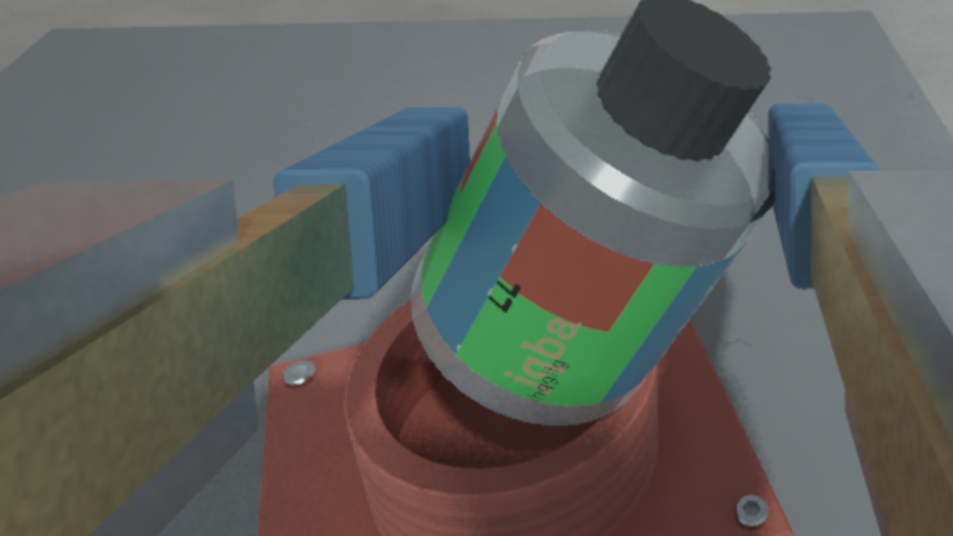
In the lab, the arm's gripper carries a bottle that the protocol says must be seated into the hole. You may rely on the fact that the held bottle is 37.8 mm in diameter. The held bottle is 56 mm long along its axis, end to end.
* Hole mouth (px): (507, 361)
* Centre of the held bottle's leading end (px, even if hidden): (533, 322)
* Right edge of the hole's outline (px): (627, 336)
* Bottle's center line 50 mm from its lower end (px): (685, 74)
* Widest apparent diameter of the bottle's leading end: 223 px
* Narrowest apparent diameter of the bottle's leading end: 169 px
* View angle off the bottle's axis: 44°
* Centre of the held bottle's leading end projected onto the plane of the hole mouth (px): (538, 369)

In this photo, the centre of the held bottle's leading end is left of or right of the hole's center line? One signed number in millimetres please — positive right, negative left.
5

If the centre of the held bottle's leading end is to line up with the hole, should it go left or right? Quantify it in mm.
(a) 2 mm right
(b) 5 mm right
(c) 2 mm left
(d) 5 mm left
d

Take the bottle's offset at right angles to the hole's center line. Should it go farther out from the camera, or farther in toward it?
Farther out from the camera, 3 mm.

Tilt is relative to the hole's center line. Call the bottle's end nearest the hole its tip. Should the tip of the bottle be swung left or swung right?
It should be swung right.
